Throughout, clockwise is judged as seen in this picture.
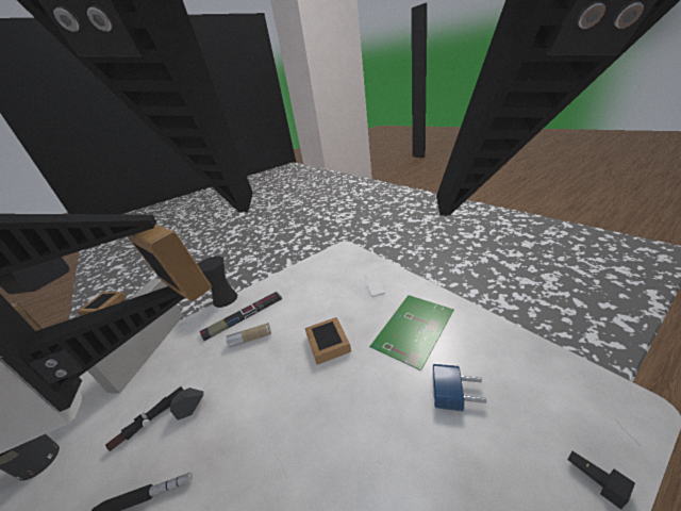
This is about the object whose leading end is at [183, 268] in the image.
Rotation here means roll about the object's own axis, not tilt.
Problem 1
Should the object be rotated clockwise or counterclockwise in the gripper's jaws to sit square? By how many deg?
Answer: Clockwise, 6°
